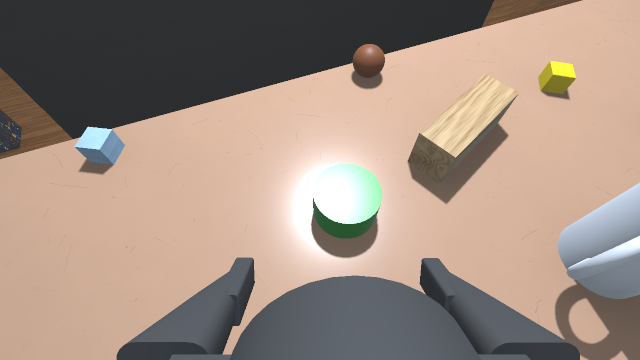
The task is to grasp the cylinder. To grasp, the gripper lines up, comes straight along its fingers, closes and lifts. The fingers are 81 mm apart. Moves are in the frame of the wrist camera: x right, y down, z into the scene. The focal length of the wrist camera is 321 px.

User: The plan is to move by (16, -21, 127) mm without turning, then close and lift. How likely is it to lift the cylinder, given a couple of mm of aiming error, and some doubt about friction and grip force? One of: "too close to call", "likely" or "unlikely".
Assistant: too close to call
